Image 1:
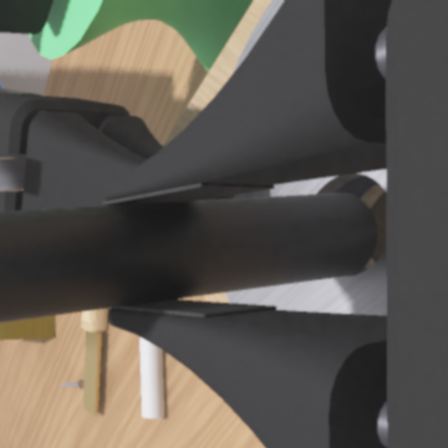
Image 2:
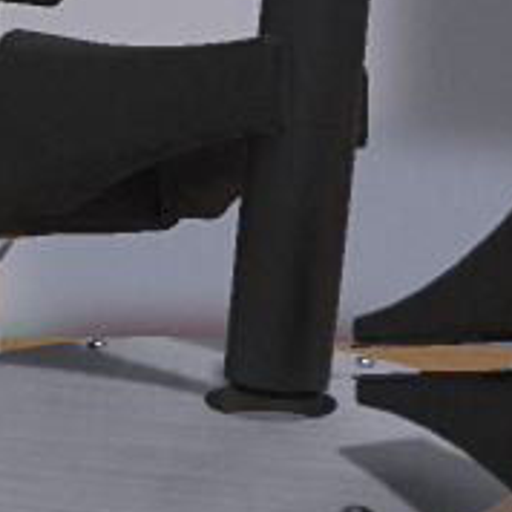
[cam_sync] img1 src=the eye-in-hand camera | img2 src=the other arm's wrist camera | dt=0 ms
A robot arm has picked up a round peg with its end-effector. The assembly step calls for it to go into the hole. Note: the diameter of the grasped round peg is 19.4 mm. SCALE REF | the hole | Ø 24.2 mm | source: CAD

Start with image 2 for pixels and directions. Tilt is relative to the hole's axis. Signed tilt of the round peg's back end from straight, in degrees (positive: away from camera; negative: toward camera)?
+5°

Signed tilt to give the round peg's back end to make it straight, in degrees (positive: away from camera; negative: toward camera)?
-5°

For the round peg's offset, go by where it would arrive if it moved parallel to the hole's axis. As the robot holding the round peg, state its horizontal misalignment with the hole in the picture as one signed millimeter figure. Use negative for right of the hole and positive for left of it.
-0.7 mm

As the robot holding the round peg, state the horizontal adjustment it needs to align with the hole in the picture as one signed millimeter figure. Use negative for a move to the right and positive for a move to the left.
+0.7 mm

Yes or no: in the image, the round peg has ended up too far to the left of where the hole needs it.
No

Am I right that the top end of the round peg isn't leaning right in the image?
No

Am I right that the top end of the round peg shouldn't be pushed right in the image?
Yes

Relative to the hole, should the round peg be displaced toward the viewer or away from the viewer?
Toward the viewer
